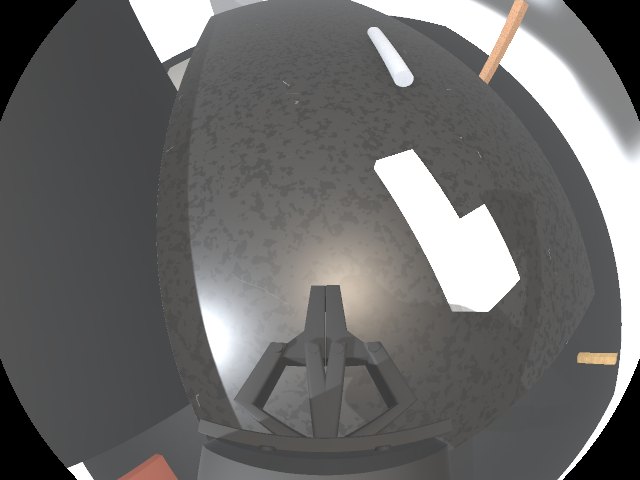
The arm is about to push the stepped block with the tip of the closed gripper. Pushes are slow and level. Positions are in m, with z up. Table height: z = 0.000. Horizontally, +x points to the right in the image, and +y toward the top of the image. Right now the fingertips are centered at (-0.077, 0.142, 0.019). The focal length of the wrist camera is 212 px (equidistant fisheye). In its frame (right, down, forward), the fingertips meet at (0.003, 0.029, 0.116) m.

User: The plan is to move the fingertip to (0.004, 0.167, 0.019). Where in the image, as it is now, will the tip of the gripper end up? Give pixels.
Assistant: (449, 245)

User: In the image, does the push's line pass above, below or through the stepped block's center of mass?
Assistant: Through it

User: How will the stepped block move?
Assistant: It slides along with almost no turn.
